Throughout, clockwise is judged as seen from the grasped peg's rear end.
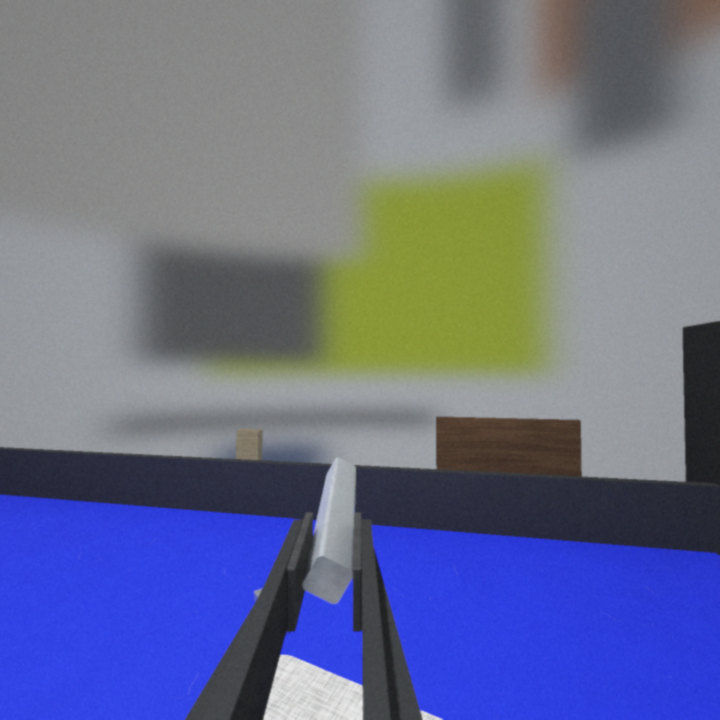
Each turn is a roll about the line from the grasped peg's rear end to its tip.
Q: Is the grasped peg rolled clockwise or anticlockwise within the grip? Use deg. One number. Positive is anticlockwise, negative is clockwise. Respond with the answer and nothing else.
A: -29
